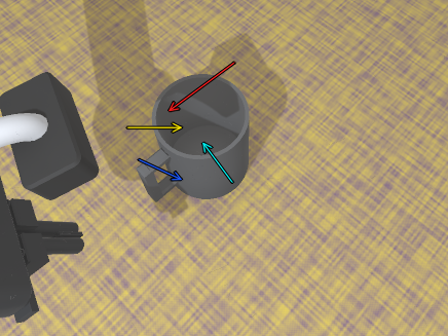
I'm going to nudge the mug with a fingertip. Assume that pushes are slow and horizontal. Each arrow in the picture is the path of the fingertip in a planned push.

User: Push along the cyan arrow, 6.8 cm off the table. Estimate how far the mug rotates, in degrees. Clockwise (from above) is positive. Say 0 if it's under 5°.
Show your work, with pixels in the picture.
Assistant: The push goes from (232, 182) to (203, 143).
In the picture, it goes mostly up.
The center of mass is at (200, 146). Projected to the push's height, it's at (198, 134).
The push's line passes through the center of mass.
Pushing up, through the center of mass, slides it with almost no turn.
Answer: 0
